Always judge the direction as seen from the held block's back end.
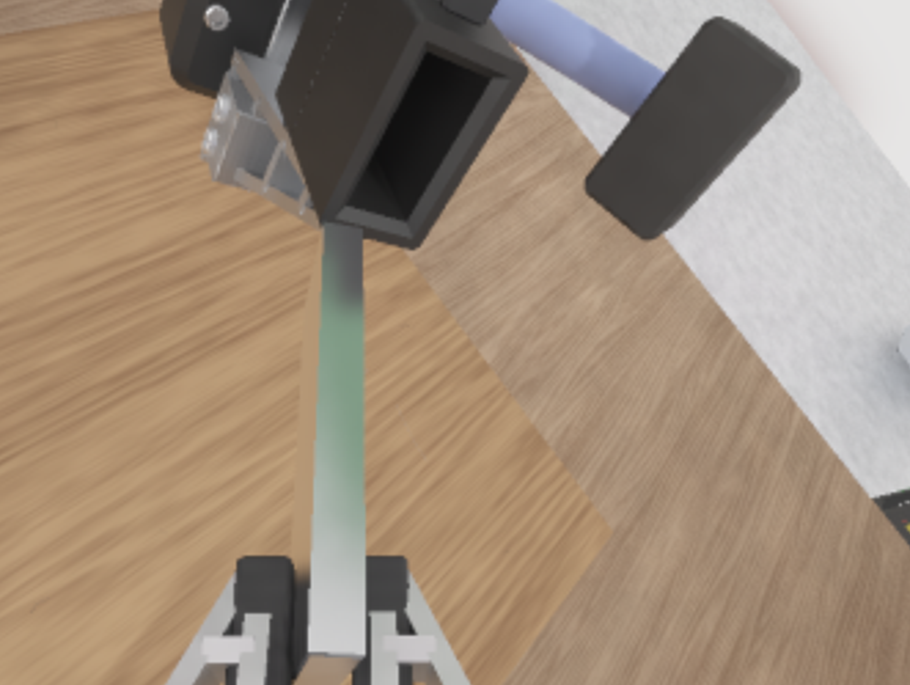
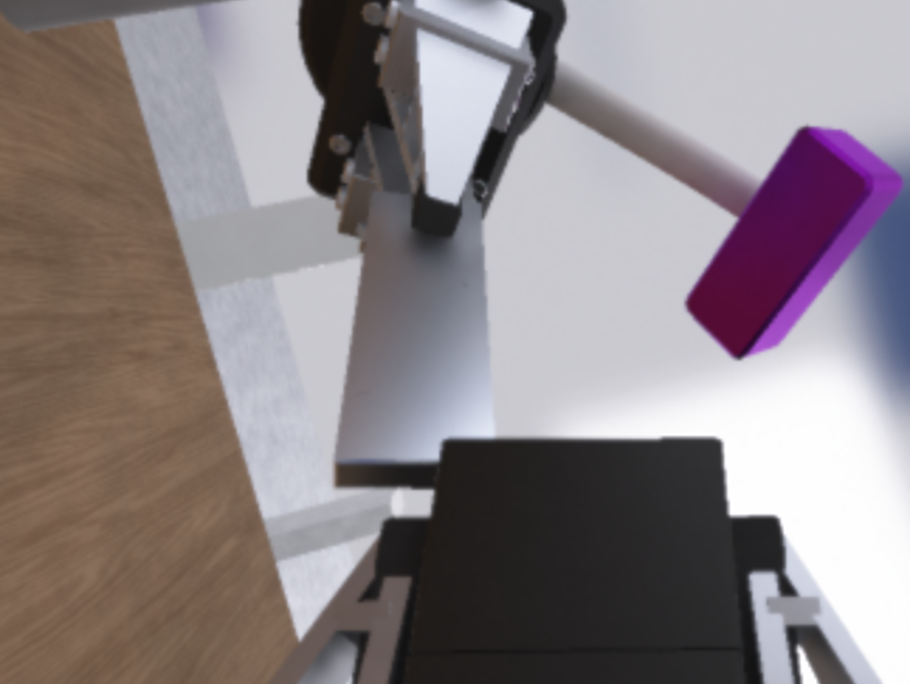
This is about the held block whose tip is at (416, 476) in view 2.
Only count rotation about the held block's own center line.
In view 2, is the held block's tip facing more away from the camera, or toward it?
Toward

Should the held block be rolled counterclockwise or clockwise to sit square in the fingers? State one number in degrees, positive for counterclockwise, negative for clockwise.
12
